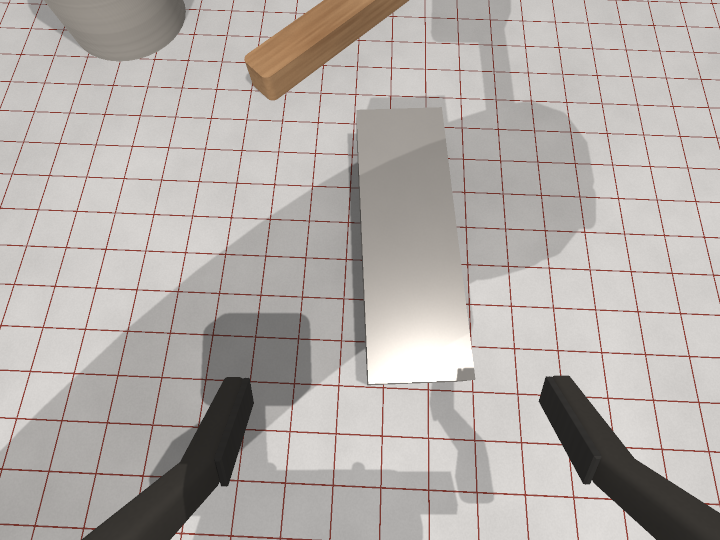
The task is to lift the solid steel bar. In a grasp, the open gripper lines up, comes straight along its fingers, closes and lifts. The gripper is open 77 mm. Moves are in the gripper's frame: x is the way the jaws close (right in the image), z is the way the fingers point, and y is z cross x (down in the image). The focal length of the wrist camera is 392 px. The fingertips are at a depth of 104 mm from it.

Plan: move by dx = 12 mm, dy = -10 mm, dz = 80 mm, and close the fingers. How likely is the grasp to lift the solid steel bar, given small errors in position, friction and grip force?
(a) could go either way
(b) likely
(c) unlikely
a
